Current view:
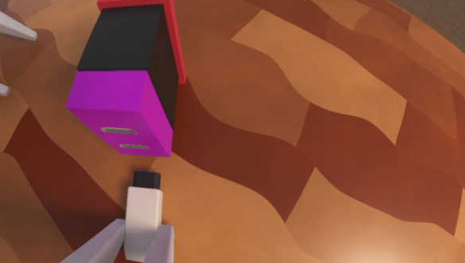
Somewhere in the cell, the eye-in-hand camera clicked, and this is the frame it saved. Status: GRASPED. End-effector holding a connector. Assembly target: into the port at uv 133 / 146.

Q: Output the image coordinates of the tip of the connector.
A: (147, 172)
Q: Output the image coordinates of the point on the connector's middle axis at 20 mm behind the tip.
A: (144, 209)
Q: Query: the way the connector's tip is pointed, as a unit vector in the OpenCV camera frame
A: [0.00, -0.83, 0.56]
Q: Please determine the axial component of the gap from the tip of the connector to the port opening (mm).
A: 8
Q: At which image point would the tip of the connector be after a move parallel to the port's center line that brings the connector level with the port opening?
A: (148, 158)
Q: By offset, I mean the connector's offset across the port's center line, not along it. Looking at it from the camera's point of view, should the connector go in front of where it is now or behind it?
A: front
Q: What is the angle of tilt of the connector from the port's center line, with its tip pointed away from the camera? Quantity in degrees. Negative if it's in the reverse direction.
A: 0
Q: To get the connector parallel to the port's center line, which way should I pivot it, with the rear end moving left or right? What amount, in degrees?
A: 0°
